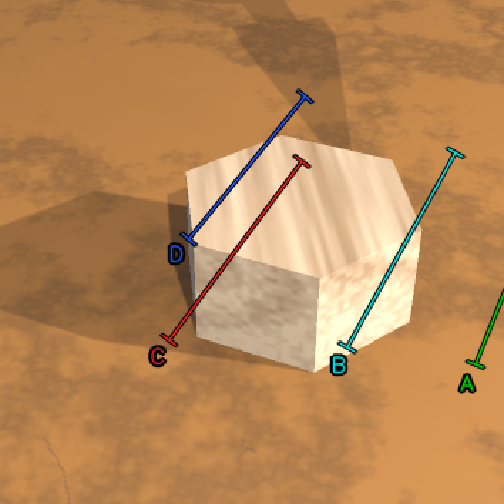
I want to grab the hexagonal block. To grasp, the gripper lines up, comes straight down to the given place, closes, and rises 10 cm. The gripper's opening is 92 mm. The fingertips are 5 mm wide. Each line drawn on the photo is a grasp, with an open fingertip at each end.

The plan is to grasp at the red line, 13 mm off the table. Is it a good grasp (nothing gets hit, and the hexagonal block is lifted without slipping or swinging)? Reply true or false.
true
